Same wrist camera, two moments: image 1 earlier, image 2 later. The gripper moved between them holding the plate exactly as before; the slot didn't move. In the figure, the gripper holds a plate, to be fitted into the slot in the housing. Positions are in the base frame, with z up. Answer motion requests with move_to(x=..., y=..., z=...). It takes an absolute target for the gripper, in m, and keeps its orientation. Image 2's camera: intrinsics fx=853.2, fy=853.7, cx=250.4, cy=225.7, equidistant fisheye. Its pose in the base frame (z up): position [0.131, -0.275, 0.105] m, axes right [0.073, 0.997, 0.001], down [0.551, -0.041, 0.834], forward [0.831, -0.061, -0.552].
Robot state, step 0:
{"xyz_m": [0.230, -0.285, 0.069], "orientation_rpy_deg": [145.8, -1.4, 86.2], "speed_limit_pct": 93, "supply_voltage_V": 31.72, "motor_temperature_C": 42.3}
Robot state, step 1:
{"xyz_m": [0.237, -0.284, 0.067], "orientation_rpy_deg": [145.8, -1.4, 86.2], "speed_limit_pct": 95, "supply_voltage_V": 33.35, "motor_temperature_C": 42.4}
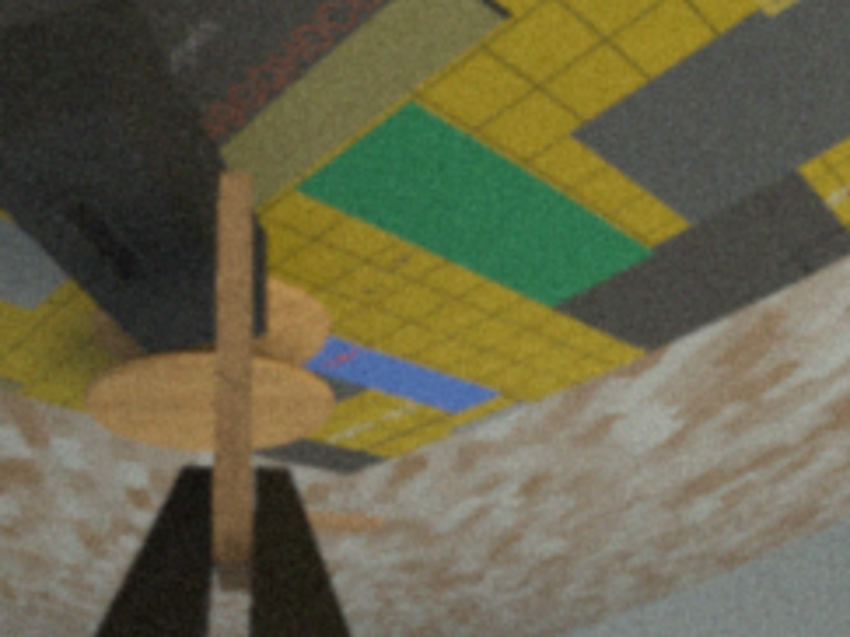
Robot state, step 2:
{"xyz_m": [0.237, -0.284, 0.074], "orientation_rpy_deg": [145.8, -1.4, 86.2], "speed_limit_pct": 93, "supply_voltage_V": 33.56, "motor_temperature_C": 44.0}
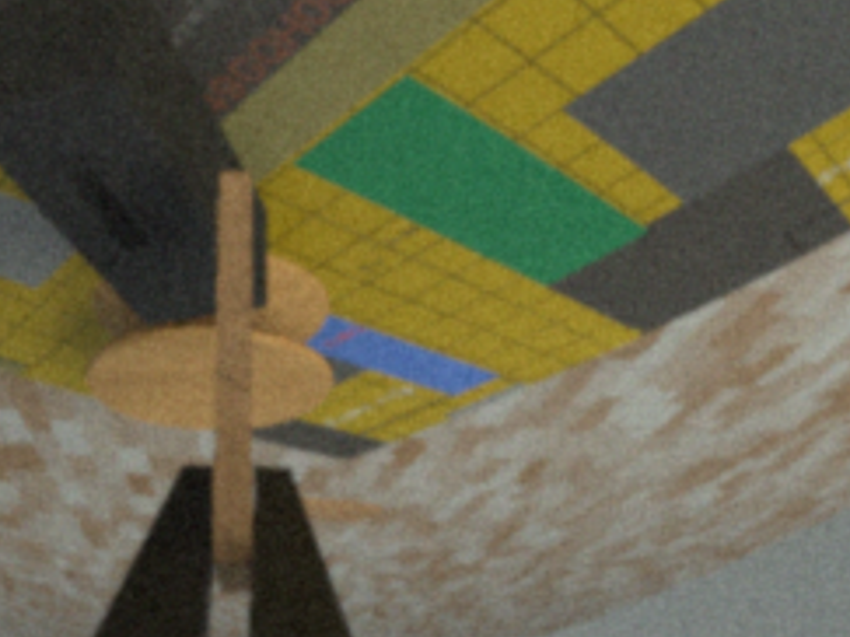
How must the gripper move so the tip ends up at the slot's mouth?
move_to(x=0.246, y=-0.306, z=0.066)
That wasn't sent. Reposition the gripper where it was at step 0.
move_to(x=0.230, y=-0.285, z=0.069)
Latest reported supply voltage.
33.56 V
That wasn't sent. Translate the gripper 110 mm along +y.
move_to(x=0.237, y=-0.174, z=0.074)
